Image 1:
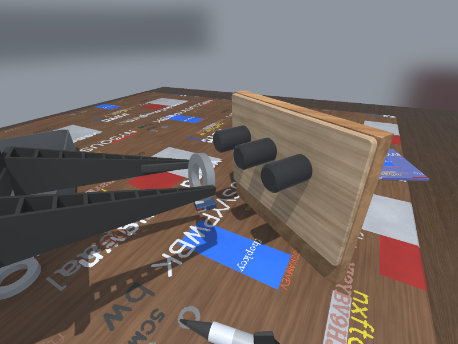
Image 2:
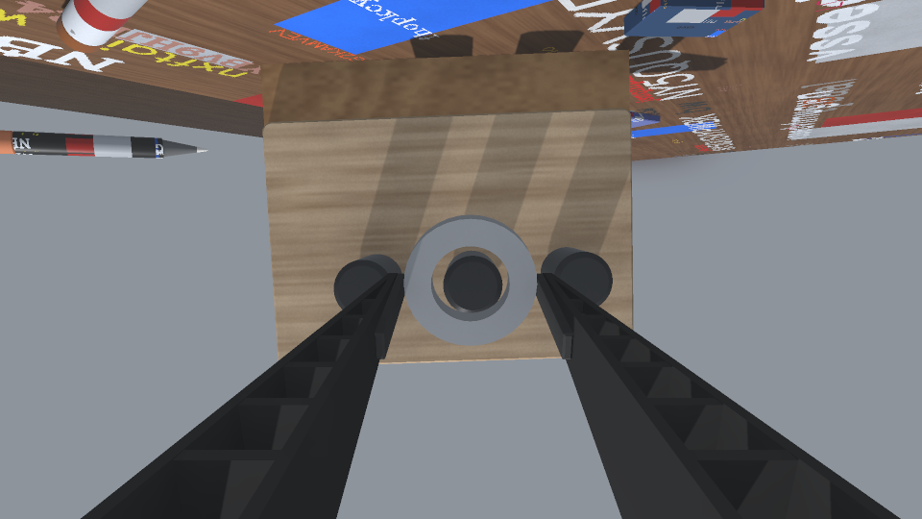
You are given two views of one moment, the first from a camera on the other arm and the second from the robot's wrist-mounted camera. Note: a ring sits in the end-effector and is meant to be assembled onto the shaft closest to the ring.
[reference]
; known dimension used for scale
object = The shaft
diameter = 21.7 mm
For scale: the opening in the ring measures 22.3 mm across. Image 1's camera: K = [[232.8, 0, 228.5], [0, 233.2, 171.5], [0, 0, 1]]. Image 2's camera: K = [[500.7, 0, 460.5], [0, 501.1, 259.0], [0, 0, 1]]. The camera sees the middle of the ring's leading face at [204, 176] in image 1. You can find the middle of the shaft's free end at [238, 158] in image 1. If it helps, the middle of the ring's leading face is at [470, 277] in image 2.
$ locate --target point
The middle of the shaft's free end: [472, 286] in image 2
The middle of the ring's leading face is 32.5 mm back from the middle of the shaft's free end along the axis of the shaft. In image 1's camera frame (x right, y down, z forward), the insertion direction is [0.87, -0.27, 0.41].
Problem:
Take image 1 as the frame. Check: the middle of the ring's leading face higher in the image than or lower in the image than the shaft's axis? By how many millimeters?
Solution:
6 mm lower
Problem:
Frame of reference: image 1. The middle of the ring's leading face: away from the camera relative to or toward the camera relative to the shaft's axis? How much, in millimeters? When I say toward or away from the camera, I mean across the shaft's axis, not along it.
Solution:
3 mm away
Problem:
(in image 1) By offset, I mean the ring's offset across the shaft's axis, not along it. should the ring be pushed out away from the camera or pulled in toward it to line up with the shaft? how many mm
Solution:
pulled in toward the camera, 3 mm
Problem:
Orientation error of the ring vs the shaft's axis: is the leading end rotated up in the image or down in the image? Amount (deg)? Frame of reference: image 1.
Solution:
9 degrees down
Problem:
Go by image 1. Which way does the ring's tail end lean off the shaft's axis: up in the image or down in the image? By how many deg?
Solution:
9 degrees up
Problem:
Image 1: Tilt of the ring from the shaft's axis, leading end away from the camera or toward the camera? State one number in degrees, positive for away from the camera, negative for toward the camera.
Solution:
6
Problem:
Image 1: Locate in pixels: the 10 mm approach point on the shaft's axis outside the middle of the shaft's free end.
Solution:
[228, 161]
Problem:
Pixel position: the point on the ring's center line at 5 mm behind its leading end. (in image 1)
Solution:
[198, 177]
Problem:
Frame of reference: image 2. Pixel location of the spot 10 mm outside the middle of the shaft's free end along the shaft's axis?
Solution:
[473, 290]
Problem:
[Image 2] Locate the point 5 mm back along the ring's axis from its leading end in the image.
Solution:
[470, 282]
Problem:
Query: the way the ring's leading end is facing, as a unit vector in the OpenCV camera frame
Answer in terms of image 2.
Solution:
[0.01, -0.27, 0.96]
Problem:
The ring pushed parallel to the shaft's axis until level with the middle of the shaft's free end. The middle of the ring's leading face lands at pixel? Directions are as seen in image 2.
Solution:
[469, 267]
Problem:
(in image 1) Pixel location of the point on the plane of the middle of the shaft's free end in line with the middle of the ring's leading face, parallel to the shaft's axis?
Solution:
[239, 165]
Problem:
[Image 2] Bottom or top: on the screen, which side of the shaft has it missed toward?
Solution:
top
